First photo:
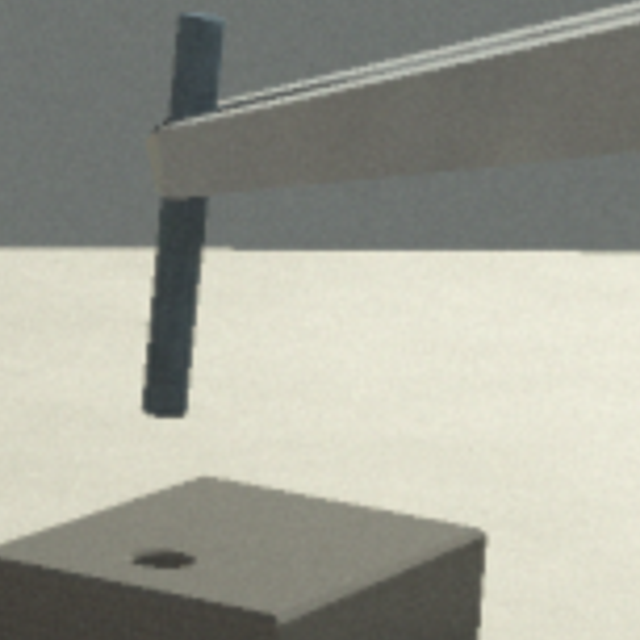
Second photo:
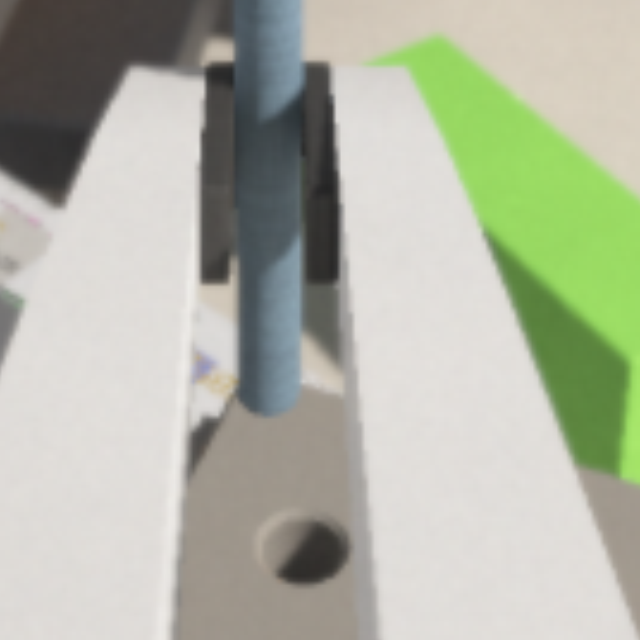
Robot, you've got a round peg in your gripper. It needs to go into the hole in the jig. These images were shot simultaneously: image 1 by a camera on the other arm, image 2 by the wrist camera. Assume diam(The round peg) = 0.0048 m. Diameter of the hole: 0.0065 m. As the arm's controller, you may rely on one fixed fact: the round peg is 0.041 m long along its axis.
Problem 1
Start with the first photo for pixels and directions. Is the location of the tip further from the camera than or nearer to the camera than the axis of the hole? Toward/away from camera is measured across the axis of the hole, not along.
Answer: Nearer

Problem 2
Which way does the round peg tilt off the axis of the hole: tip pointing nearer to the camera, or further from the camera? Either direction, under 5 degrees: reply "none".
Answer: none

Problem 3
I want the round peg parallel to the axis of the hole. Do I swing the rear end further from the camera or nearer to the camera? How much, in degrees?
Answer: 0.5 degrees further

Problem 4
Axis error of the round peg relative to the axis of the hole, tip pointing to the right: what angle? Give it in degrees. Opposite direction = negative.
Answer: -2.6

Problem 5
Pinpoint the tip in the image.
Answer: (163,414)

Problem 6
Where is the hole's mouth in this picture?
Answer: (161,559)

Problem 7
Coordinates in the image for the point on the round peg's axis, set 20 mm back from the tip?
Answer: (182,224)

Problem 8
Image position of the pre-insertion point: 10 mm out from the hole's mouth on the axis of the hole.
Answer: (165,467)

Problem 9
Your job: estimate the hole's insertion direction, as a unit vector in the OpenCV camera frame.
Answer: [-0.08, 0.95, 0.28]

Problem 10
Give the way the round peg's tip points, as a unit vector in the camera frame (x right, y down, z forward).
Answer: [-0.13, 0.95, 0.29]

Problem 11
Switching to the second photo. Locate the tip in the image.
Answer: (268,394)

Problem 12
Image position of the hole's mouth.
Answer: (302,546)

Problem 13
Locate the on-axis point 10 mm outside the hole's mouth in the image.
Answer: (303,455)

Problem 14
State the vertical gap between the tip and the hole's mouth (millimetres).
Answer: 16.3

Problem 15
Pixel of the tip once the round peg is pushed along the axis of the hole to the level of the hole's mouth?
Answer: (268,545)

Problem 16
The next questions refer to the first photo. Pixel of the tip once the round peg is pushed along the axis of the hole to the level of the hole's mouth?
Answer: (156,565)

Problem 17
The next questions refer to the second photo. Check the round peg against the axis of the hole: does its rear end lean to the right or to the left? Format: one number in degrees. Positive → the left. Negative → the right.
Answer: 0.0
